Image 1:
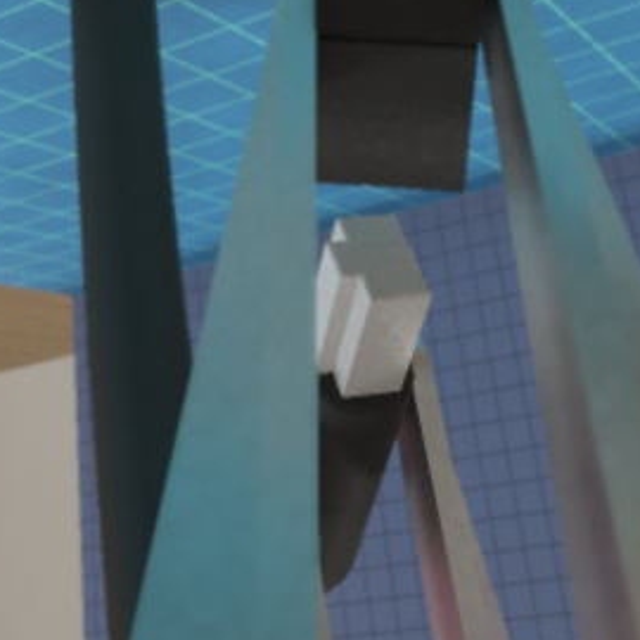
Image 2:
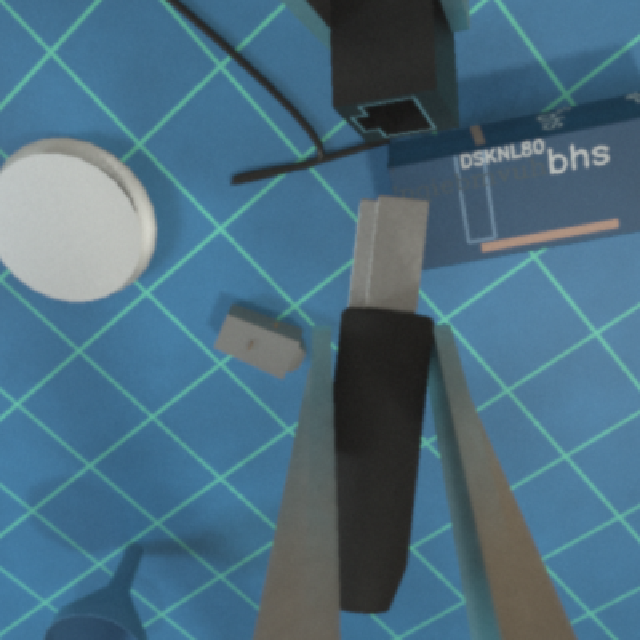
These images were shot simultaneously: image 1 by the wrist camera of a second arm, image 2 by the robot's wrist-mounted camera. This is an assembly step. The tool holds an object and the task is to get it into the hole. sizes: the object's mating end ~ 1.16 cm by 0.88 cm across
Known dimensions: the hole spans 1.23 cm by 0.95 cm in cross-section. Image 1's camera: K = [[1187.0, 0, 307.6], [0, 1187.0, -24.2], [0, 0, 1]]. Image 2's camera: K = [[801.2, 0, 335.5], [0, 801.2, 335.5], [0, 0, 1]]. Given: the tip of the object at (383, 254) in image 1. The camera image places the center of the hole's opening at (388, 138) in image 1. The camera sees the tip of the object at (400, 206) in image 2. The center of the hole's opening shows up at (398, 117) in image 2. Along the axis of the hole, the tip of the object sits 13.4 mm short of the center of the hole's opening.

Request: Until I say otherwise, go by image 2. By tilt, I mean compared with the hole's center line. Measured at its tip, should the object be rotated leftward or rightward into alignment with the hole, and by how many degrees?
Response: Leftward, 9°
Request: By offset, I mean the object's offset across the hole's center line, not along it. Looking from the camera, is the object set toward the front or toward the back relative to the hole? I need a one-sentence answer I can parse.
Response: It is set toward the front.
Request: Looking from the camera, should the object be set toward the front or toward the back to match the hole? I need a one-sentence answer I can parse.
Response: It should be set toward the back.
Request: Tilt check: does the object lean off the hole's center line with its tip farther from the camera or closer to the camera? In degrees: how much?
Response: closer, 3°
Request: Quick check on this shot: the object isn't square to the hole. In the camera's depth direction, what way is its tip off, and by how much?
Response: Toward the camera, 3°
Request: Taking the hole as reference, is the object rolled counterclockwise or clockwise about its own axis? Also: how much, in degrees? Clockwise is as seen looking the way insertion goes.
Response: clockwise, 21°
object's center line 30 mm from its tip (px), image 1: (329, 439)
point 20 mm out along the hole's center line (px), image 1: (380, 286)
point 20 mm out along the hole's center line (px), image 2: (405, 255)
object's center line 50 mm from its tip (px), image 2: (358, 569)
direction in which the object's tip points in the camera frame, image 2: [0.12, -0.99, 0.04]
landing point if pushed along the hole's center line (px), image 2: (395, 112)
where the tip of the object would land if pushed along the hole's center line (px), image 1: (389, 151)
